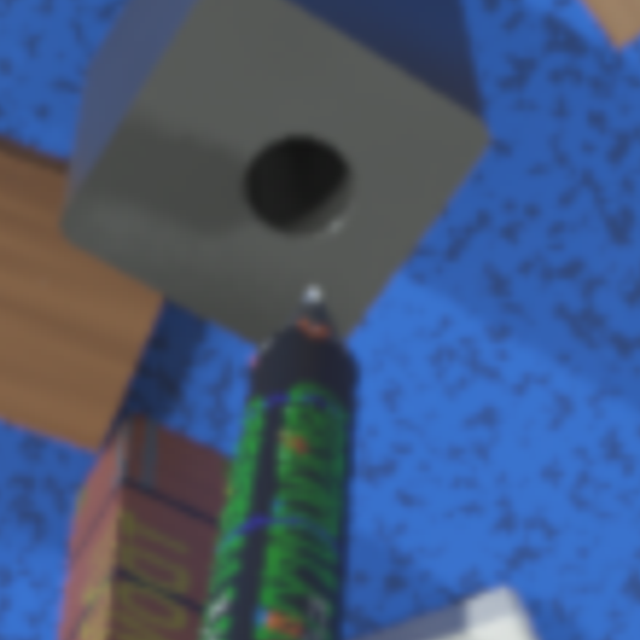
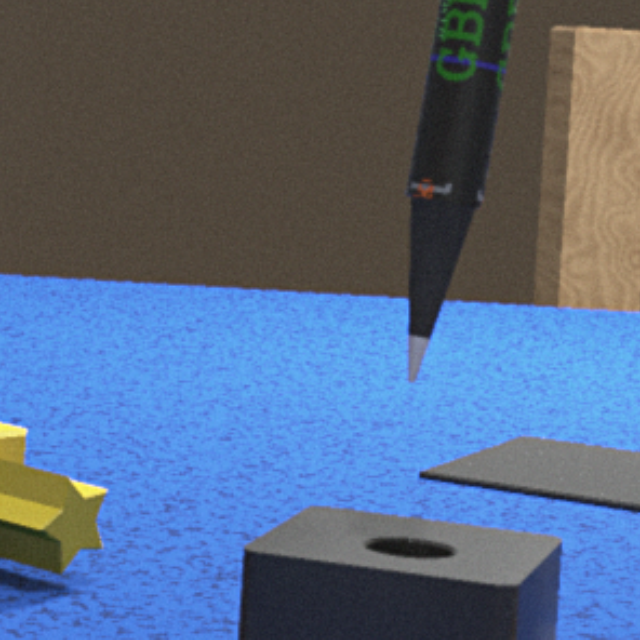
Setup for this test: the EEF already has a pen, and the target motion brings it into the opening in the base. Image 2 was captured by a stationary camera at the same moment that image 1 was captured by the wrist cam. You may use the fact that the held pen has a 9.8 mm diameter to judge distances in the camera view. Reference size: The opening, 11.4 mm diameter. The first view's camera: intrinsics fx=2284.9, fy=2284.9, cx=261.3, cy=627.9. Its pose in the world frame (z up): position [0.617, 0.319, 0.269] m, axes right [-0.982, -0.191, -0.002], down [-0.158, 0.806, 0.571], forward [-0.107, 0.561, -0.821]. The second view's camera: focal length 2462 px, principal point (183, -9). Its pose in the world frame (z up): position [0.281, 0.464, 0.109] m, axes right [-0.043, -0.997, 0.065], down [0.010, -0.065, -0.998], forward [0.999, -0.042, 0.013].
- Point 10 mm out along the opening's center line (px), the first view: (300, 228)
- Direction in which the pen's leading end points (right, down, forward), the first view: [0.06, -0.45, 0.89]
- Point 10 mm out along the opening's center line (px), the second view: (415, 469)
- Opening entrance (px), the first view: (299, 188)
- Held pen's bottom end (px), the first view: (315, 293)
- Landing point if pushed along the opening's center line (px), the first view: (311, 203)
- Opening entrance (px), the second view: (410, 547)
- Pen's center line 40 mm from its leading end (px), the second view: (466, 73)

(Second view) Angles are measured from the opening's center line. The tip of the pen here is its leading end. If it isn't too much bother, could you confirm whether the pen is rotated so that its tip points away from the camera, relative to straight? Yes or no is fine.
No

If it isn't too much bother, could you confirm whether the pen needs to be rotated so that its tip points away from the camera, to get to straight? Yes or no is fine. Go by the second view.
Yes

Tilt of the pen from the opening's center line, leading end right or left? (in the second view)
Left
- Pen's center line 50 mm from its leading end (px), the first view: (290, 494)
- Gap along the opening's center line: 21.2 mm

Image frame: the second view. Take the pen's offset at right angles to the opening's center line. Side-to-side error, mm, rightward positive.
-1.2 mm

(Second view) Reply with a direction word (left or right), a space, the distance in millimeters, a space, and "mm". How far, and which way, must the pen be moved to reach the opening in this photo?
right 1.2 mm

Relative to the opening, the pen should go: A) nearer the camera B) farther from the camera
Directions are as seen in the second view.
B

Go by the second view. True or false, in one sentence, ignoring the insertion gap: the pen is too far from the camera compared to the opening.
False, it is not too far from the camera.
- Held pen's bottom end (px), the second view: (411, 382)
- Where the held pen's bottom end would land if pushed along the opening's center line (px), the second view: (400, 549)
